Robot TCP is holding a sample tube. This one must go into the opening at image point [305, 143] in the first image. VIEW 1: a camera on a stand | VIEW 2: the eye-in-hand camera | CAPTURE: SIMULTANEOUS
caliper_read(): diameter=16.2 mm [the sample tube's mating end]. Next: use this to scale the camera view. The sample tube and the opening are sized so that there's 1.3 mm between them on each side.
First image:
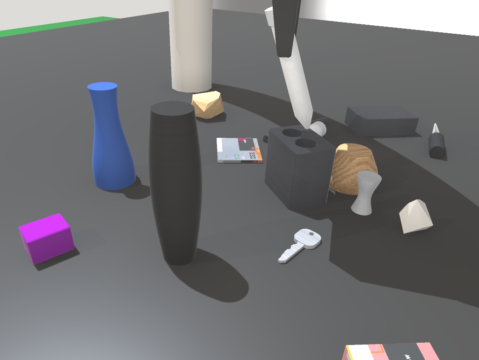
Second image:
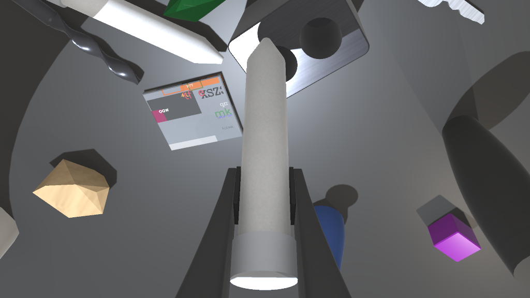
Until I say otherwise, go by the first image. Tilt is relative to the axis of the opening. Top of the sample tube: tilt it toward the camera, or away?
Away
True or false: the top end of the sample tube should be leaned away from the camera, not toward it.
True
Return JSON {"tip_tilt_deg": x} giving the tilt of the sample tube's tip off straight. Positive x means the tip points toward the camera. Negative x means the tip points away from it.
{"tip_tilt_deg": -4.5}
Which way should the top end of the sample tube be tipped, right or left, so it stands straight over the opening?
It should be tipped right.
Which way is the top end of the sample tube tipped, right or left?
It's tipped left.
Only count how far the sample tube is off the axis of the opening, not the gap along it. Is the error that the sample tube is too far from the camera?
Yes
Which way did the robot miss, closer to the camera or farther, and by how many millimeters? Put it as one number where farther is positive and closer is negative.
+24.0 mm
